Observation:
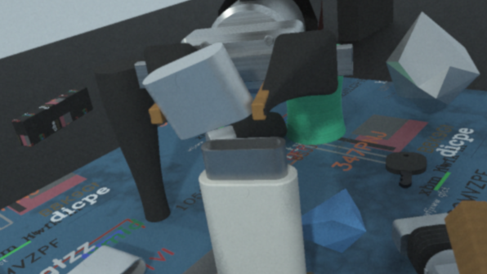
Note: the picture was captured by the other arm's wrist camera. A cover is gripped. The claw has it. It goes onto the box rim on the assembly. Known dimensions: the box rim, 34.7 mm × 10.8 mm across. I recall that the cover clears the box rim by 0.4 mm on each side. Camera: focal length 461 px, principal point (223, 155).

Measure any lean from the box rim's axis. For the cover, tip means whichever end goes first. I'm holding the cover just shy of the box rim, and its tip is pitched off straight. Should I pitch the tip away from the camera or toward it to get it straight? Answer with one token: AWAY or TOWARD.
TOWARD

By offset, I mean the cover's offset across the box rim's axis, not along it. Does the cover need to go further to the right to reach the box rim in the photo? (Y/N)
Y

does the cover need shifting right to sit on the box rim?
yes

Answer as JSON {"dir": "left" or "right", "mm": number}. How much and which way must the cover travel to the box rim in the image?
{"dir": "right", "mm": 9}

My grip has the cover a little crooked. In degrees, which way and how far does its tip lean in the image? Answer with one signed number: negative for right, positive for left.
-20°

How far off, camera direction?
13 mm too far from the camera.

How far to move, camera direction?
13 mm toward the camera.

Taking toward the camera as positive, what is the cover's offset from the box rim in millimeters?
-13 mm
